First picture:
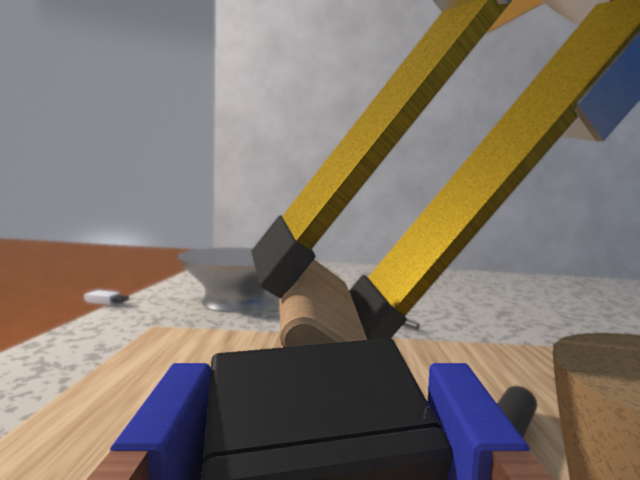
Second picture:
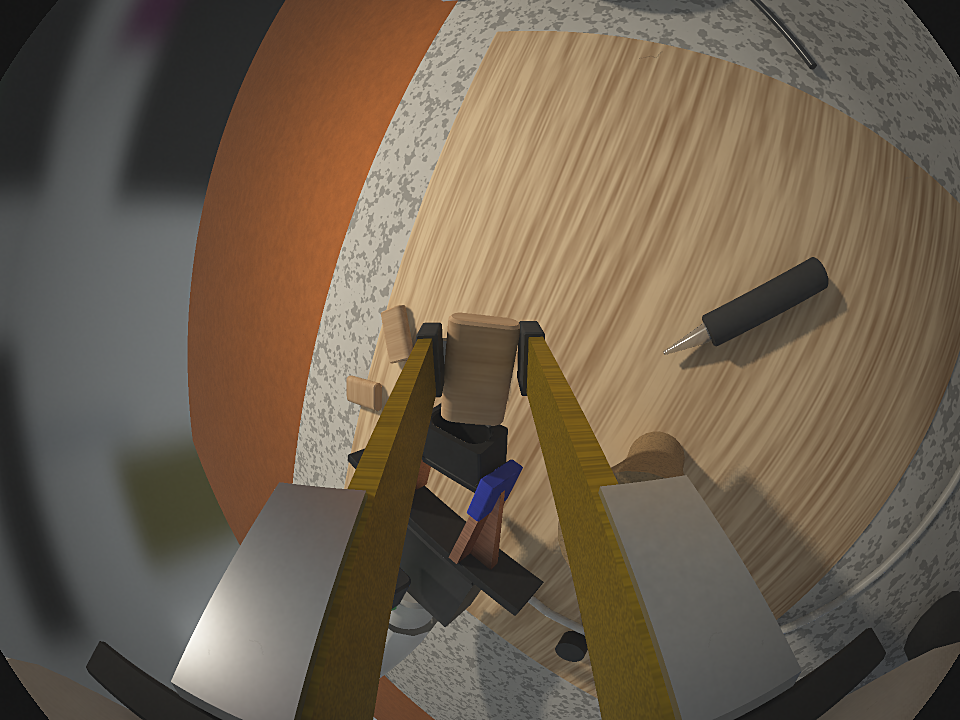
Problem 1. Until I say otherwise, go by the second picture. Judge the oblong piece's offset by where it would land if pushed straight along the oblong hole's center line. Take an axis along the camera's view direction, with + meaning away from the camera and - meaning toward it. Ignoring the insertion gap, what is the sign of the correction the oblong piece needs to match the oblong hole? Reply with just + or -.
+
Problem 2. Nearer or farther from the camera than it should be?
nearer
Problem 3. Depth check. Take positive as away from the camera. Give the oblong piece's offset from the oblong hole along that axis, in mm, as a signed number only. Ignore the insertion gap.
-4.6
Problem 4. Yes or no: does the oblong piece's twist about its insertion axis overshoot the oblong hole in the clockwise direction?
No
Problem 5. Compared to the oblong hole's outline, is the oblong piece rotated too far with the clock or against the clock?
against
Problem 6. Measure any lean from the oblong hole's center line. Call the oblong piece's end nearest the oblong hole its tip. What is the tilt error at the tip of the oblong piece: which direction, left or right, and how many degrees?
Left, 7°
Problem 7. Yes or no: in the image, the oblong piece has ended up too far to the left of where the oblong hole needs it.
No
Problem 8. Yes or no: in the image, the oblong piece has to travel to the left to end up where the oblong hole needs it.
Yes
